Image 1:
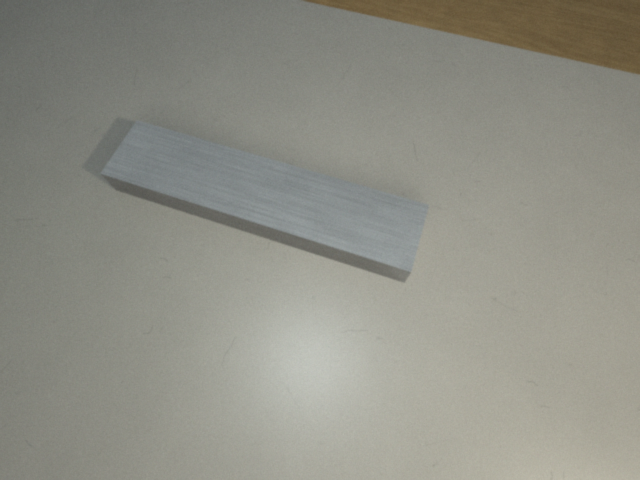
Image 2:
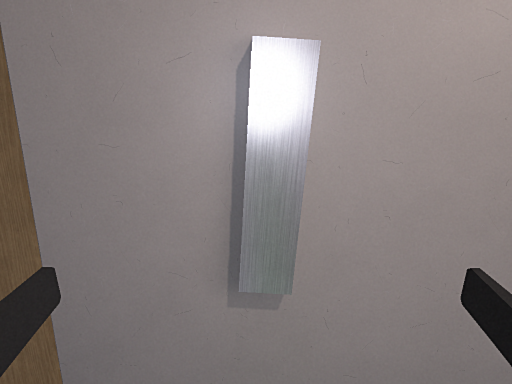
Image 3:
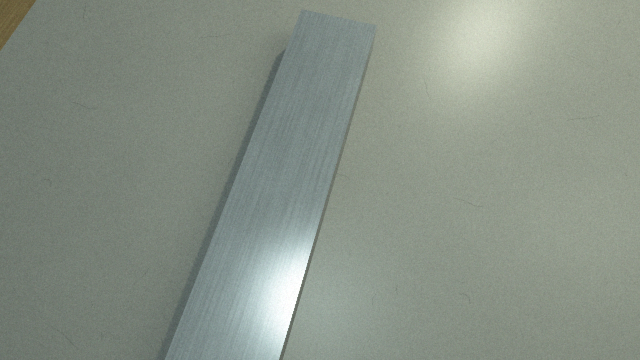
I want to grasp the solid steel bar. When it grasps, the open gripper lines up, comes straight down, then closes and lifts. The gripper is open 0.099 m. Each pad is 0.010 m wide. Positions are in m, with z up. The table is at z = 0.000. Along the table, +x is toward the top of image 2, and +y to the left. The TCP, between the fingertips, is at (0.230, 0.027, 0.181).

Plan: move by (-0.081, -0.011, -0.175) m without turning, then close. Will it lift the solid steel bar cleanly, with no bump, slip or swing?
No.

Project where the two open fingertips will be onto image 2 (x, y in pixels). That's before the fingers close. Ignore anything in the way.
(209, 239) and (337, 239)
